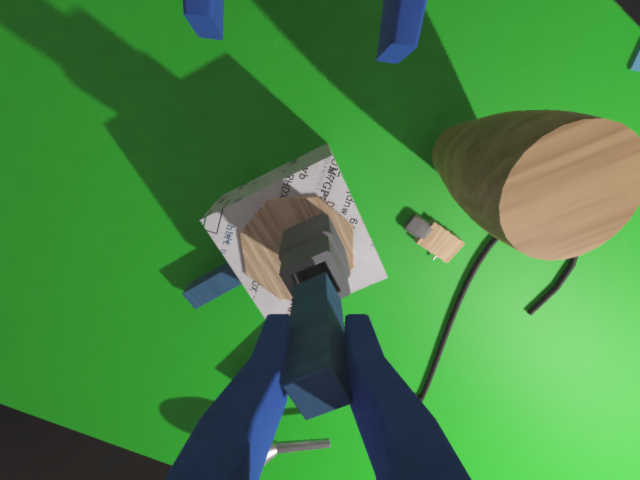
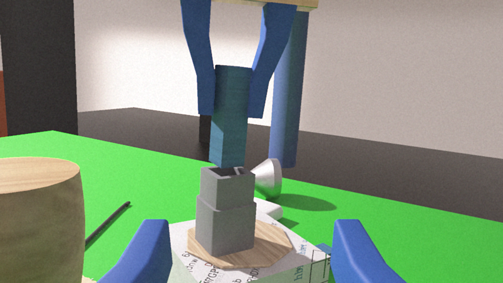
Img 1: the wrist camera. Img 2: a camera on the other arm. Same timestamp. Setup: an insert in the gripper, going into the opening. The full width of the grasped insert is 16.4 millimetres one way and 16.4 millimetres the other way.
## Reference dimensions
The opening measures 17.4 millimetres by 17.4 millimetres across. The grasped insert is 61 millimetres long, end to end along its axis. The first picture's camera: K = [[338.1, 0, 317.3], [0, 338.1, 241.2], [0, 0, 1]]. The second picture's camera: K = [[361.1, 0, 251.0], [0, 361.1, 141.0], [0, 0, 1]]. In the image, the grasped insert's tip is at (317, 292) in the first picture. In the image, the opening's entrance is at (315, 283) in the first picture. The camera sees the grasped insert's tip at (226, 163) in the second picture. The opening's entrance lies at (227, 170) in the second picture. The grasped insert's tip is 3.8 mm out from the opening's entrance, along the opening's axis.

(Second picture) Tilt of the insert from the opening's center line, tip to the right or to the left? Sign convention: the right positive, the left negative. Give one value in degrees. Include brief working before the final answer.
Tip at (226, 163)
50 mm back along its center line: (232, 84)
If it were straight, that would be at (230, 83)
The difference has a component of 1.9 px to the right
At about 1.67 px/mm, that's 1.9 / 1.67 = 1.1 mm
Its back end leans asin(1.1 / 50) = 1° that way, so its tip points to the left
=> -1
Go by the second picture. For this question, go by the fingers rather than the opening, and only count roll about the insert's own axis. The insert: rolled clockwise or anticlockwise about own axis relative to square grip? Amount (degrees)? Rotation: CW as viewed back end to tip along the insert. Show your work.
Across its tip, its midline runs from (215, 164) to (236, 162)
Square in the fingers, that would run from (214, 163) to (238, 164)
So it's rolled about 26° anticlockwise
=> Anticlockwise, 26°
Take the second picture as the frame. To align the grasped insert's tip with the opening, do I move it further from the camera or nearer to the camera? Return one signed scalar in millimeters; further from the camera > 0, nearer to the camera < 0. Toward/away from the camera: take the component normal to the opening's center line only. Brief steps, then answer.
The second picture: tip at (226, 163), opening at (227, 170)
The first picture: tip at (317, 292), opening at (315, 283)
Let g be the gap along the axis, d the offset away from the second picture's camera, and s the offset to the right in the second picture
s ≈ -1.1 mm
In the second picture it looks 4.3 mm out along the axis: 0.96 g + 0.28 d = 4.3
In the first picture it looks 4.0 mm out along the axis: 0.51 g + 0.86 d - 0.07 s = 4.0
Solving: g = 3.8 mm, d = 2.3 mm
=> -2.3
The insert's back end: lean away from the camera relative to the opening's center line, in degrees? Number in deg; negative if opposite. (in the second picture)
-1
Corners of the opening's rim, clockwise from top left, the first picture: (290, 276), (324, 261), (339, 290), (307, 304)
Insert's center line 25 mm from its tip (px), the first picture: (317, 324)
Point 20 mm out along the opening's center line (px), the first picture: (316, 307)
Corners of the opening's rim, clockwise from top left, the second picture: (209, 168), (233, 166), (246, 173), (221, 176)
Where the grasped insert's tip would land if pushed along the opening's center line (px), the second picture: (225, 169)
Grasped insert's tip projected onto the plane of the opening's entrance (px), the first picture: (317, 287)
